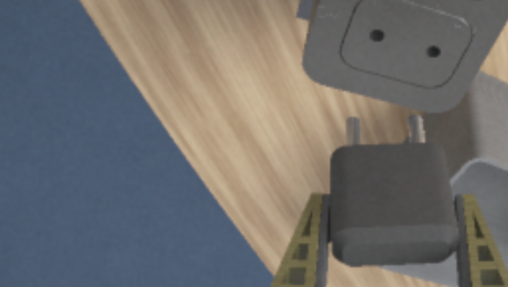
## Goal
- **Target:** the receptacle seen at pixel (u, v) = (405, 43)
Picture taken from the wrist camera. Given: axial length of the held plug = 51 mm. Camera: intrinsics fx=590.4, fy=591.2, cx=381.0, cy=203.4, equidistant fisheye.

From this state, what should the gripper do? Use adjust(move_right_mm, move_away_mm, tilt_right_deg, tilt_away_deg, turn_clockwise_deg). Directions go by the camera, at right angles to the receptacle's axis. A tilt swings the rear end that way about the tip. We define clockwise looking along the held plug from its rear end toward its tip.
adjust(6.8, -13.3, -4, 2, 18)

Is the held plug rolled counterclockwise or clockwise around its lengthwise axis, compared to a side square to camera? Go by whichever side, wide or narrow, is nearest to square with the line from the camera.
Clockwise

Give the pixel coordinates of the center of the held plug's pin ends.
(383, 119)

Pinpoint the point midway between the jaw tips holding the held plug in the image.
(392, 202)

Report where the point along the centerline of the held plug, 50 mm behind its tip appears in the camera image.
(395, 252)

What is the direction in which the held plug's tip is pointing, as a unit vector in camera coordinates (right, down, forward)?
[-0.06, -0.76, 0.64]

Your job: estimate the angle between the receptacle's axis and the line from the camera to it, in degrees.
36.7°

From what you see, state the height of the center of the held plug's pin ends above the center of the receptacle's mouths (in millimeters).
21.1 mm

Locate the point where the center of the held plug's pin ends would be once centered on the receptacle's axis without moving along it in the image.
(406, 86)

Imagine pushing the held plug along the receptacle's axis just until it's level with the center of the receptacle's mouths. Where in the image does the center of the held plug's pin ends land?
(384, 75)
